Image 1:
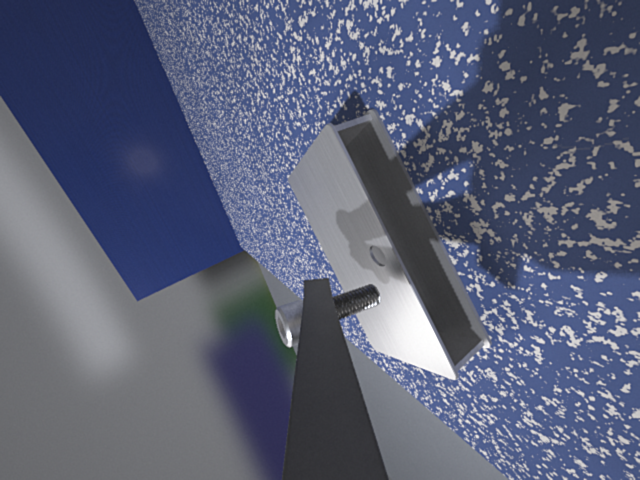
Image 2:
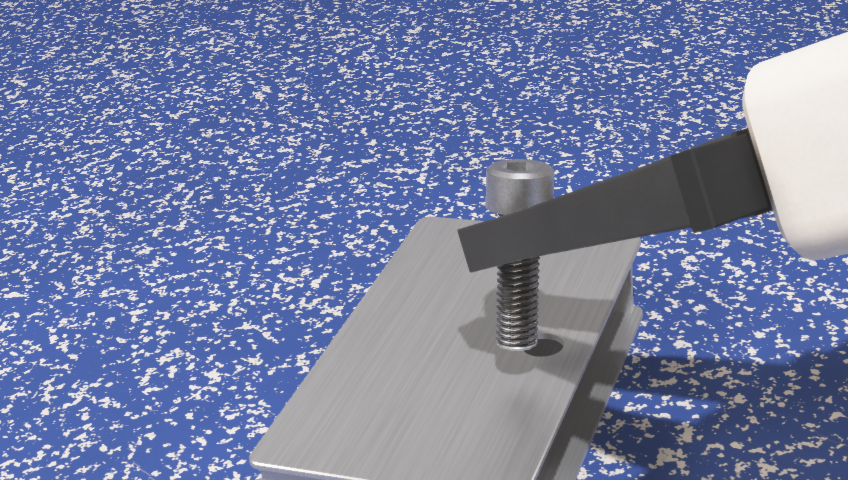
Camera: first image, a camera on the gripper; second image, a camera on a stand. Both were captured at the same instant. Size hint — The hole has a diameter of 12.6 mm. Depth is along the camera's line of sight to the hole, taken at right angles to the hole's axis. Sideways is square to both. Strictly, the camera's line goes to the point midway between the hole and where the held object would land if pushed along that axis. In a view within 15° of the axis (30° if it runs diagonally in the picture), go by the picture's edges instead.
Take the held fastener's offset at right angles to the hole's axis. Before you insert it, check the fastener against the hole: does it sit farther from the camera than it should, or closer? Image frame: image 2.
Closer
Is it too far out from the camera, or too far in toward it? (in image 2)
Too far in toward the camera, 15.3 mm.
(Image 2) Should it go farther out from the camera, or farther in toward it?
Farther out from the camera, 15.3 mm.
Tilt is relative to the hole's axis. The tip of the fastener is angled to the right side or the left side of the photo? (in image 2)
It is angled to the left side.
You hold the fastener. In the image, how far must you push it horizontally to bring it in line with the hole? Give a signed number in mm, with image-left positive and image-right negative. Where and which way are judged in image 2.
-7.4 mm
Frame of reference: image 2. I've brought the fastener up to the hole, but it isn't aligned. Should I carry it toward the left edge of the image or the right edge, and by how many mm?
The right edge, 7.4 mm
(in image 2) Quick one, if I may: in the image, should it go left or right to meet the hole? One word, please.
right
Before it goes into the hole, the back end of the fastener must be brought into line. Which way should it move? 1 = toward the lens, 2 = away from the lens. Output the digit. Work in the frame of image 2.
1
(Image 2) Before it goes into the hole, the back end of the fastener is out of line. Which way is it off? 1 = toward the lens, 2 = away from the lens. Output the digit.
2
